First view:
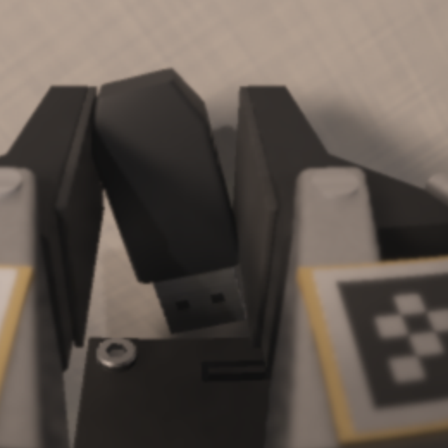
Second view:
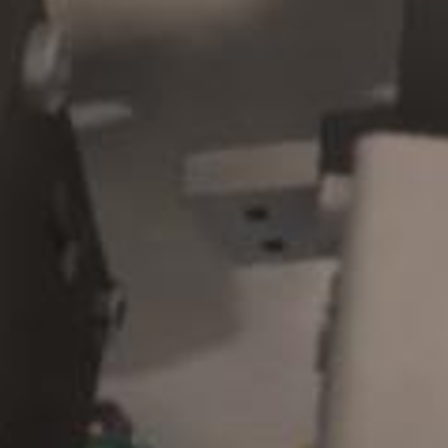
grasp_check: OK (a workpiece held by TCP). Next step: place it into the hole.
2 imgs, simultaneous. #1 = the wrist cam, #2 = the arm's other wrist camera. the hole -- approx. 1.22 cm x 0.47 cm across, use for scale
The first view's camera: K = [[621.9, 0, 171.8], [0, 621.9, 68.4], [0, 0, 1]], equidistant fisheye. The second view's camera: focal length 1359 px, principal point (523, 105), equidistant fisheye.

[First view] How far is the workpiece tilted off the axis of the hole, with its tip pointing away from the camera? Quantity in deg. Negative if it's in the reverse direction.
-1

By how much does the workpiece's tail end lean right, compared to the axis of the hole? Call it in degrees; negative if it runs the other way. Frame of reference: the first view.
-15

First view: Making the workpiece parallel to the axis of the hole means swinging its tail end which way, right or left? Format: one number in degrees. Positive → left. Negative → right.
-15

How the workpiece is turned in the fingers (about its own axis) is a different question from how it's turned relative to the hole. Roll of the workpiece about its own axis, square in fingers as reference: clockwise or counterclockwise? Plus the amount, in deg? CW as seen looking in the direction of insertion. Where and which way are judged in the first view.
0°
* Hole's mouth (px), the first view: (237, 370)
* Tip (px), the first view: (208, 318)
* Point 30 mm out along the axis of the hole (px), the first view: (250, 232)
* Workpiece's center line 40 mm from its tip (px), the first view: (136, 84)
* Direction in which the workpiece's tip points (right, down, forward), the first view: [0.25, 0.92, 0.31]
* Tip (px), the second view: (203, 213)
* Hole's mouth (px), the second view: (64, 232)
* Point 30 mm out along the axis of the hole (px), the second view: (398, 261)
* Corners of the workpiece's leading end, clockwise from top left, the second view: (183, 152), (225, 226), (222, 270), (178, 199)
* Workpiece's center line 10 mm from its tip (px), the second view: (316, 202)
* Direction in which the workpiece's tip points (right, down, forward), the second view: [-0.99, 0.11, 0.07]
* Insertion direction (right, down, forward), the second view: [-0.99, -0.08, -0.11]
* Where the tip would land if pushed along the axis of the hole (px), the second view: (55, 200)
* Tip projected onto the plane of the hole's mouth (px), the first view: (205, 371)
